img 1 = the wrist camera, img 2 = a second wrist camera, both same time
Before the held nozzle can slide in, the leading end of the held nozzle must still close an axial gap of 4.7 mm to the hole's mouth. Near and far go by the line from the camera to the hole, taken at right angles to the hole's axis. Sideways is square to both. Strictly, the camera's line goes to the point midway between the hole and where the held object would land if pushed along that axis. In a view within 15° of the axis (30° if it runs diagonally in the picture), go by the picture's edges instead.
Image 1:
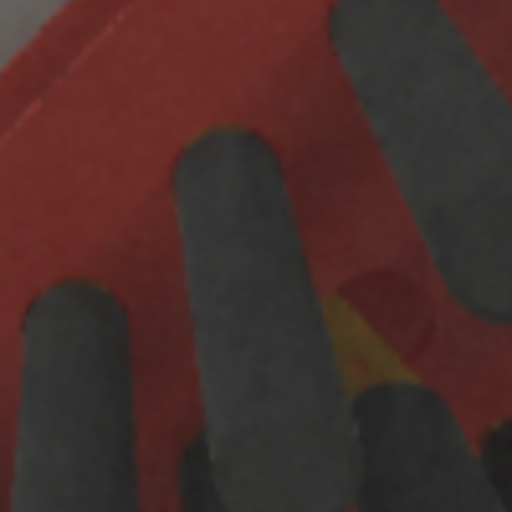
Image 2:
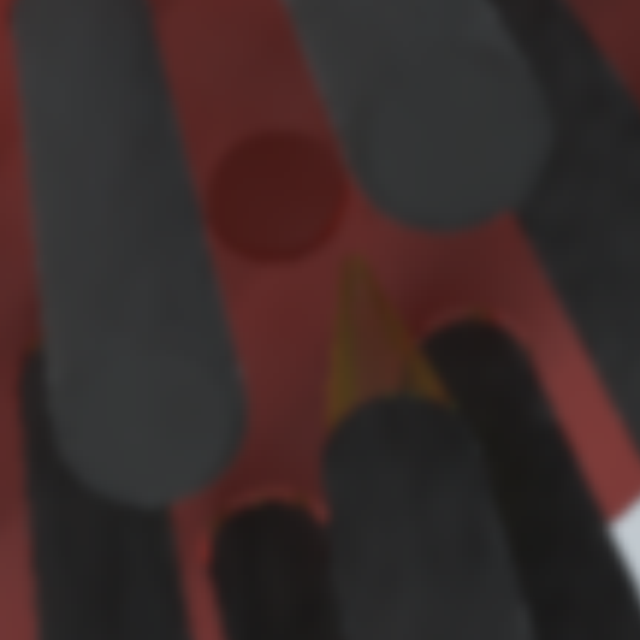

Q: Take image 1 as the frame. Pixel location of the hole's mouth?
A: (379, 322)
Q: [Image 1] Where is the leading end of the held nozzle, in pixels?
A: (331, 303)
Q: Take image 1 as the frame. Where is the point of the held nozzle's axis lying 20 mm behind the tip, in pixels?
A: (367, 379)
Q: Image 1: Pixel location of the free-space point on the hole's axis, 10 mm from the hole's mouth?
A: (392, 358)
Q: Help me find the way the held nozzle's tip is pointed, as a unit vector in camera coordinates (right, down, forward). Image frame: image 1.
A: [-0.04, -0.33, 0.94]
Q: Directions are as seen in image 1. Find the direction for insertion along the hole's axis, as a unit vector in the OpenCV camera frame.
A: [0.01, -0.33, 0.94]
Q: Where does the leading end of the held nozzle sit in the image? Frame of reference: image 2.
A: (353, 265)
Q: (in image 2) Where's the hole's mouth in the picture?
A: (277, 197)
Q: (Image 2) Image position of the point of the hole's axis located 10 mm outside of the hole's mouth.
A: (293, 247)
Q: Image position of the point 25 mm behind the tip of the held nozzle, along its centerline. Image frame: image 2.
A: (385, 408)
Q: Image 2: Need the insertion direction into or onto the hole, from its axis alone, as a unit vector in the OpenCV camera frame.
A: [0.01, -0.40, 0.92]
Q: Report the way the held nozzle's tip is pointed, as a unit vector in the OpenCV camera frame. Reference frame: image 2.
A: [0.06, -0.40, 0.92]
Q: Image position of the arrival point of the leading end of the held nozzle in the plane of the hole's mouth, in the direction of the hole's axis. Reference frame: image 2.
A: (344, 242)
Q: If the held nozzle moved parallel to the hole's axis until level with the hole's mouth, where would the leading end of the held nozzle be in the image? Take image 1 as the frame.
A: (326, 287)
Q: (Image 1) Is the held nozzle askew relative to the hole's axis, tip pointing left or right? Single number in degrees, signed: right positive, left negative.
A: -3
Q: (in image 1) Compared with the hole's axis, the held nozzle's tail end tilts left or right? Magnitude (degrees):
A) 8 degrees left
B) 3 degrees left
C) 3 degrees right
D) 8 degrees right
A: C
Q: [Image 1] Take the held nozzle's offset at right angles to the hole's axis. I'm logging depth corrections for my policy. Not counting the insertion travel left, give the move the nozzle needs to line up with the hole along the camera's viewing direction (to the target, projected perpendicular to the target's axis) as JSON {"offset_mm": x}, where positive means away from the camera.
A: {"offset_mm": 5}
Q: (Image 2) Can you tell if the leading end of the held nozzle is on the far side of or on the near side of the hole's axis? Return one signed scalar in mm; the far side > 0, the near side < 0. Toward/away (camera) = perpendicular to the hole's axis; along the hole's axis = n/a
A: 5
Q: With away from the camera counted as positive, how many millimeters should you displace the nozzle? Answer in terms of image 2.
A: -5 mm
